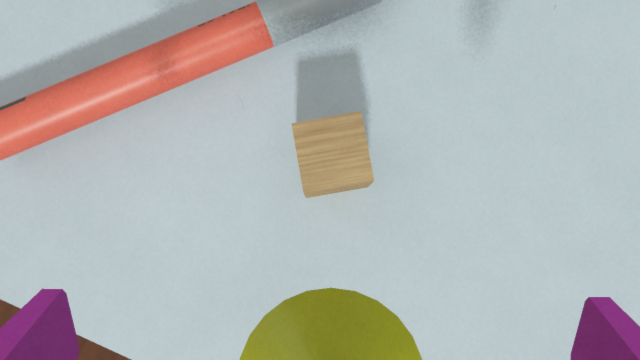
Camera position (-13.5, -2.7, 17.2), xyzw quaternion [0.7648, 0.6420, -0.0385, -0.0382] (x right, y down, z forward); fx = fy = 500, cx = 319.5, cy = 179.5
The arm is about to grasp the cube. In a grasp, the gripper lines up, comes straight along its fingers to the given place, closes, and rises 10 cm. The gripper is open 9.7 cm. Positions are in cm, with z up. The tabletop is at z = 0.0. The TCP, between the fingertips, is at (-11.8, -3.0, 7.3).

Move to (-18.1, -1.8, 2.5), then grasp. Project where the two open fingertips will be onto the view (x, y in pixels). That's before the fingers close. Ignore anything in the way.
(166, 77) and (487, 81)

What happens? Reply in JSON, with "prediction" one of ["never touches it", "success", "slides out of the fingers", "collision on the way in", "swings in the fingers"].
{"prediction": "never touches it"}
